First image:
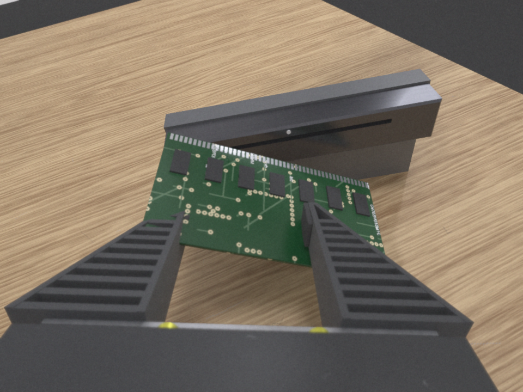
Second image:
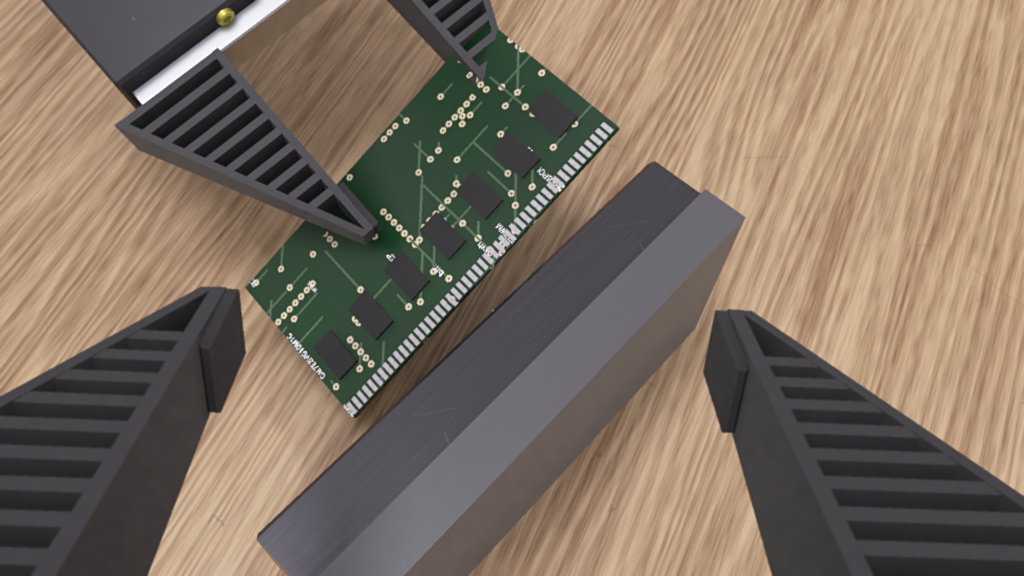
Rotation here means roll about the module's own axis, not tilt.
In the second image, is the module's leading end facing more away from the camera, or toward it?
Toward
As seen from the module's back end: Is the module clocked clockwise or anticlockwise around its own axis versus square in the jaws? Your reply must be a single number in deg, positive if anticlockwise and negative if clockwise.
-16
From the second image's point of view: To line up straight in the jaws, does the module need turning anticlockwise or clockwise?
Clockwise
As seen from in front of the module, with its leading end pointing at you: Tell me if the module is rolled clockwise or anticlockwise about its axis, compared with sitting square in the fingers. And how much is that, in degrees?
16 degrees anticlockwise
